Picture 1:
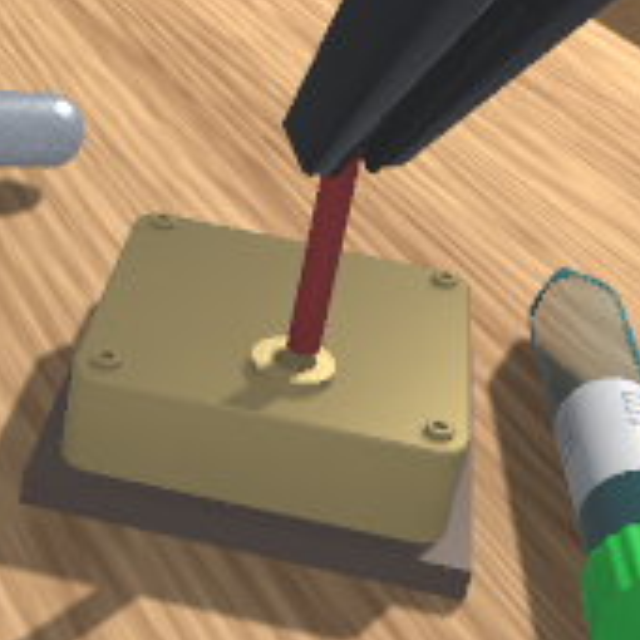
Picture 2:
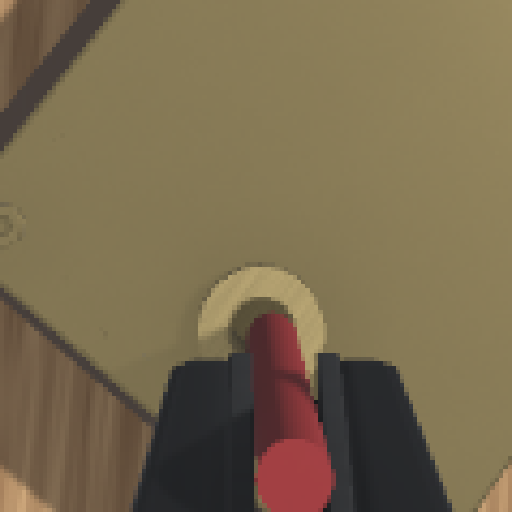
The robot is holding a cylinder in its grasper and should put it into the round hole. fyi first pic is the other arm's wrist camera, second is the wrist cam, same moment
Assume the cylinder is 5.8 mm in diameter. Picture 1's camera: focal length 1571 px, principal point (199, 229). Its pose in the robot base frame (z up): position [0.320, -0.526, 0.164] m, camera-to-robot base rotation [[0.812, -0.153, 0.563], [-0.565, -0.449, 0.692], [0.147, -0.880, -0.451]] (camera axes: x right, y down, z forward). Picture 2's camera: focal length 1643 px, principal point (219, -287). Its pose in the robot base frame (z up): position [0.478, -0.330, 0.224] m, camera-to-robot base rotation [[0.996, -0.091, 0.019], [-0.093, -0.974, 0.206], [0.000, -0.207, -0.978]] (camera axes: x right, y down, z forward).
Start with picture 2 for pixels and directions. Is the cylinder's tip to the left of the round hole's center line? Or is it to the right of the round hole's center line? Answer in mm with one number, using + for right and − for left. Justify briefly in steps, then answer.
Leading end at (271, 339), round hole at (261, 332)
Gap along the axis ≈ 2.4 mm
Pushed straight in, it lands at (271, 336)
Its miss has a component of 10.0 px right
Scale that way ≈ 8.84 px/mm
Offset = 10.0 / 8.84 = 1.1 mm
Final answer: 1.1
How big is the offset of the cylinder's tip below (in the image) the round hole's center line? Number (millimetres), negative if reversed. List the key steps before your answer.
Leading end at (271, 339), round hole at (261, 332)
Gap along the axis ≈ 2.4 mm
Pushed straight in, it lands at (271, 336)
Its miss has a component of 3.5 px toward the bottom of the picture
Scale that way ≈ 9.34 px/mm
Offset = 3.5 / 9.34 = 0.4 mm
Final answer: 0.4
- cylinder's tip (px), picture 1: (303, 347)
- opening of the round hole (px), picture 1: (293, 359)
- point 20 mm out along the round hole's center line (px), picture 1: (315, 256)
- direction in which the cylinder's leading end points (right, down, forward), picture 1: [-0.15, 0.88, 0.46]
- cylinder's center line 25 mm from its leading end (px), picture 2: (279, 383)
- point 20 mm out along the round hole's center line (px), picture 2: (266, 364)
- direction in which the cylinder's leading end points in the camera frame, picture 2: [0.00, 0.20, 0.98]
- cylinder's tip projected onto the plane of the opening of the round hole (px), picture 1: (300, 359)
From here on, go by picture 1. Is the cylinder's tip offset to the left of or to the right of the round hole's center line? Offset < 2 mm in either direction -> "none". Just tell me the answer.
none
